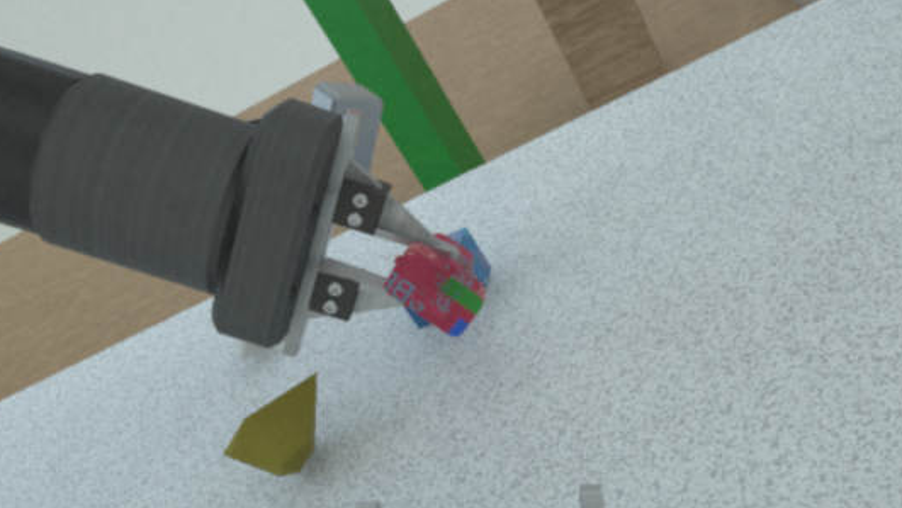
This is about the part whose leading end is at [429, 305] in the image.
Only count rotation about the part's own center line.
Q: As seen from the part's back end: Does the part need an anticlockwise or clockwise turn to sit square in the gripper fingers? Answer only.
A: clockwise
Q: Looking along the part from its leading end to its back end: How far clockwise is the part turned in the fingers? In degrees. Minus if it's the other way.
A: 17
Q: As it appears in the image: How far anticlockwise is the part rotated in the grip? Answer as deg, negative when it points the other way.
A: -17
